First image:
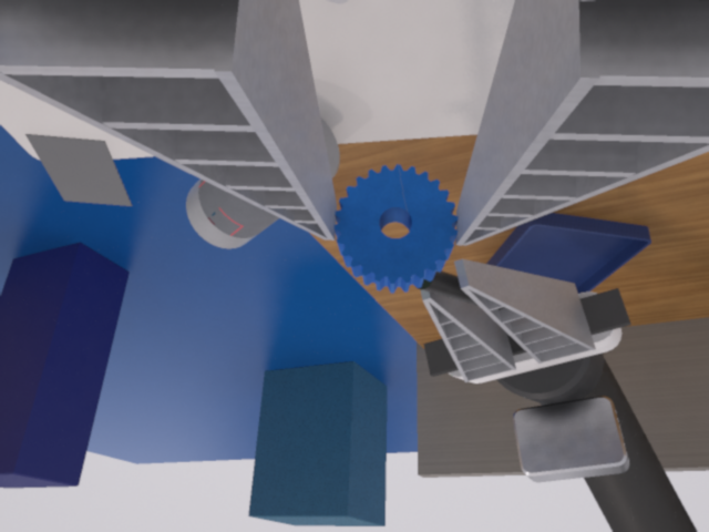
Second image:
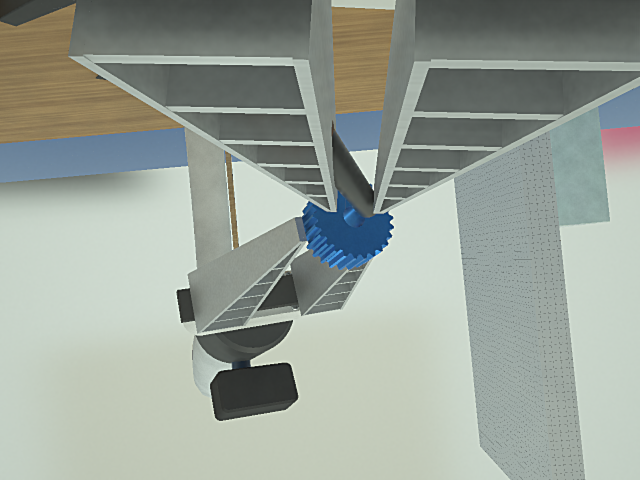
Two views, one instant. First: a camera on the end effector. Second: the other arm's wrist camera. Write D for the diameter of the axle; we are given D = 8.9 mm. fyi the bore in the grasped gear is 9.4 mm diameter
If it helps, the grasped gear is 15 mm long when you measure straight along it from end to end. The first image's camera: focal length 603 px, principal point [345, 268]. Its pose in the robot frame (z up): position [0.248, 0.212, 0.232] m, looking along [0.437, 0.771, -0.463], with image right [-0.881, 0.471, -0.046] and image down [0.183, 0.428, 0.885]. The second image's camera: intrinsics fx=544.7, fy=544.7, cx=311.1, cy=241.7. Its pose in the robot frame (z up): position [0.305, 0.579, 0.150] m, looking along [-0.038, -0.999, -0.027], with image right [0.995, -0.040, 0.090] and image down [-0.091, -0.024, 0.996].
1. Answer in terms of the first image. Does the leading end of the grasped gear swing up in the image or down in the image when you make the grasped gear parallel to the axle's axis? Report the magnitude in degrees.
up, 13°
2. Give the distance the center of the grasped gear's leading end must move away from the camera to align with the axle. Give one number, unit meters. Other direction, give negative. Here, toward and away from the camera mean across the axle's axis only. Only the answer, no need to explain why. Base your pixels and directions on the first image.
0.0068
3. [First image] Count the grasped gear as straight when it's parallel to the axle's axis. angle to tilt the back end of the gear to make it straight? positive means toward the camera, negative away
-36°
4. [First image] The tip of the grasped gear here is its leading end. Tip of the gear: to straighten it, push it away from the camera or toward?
Toward
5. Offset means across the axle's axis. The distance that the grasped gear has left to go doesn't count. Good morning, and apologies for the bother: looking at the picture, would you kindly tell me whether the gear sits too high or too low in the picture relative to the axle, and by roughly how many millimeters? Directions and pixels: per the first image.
Too high, by 9.9 mm
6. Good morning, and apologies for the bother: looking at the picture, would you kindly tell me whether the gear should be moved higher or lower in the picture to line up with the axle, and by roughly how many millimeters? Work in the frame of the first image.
Lower, by 9.9 mm
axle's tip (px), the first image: [422, 277]
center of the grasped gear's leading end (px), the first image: [395, 236]
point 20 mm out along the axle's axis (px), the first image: [388, 267]
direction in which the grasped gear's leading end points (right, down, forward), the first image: [0.07, 0.21, 0.98]
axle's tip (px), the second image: [367, 205]
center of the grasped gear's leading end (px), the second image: [354, 216]
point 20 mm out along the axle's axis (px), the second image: [377, 219]
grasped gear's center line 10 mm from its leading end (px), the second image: [344, 225]
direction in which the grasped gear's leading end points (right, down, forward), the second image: [0.34, -0.33, -0.88]
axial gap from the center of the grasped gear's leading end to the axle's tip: 0.0298 m
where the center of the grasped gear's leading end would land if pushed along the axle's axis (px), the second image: [335, 195]
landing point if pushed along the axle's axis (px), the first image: [446, 255]
